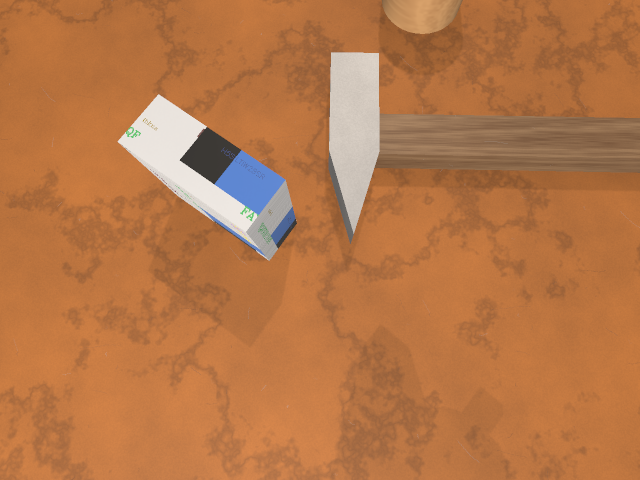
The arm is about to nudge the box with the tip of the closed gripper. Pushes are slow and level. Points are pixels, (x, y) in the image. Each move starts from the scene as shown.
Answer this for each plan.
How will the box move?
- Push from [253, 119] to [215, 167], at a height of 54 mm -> It starts to tip over.
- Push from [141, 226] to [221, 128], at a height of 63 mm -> It starts to tip over.
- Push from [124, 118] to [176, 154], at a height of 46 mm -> It slides along with almost no turn.
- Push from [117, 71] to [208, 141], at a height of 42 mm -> It slides, and turns clockwise by about 5° (seen from above).
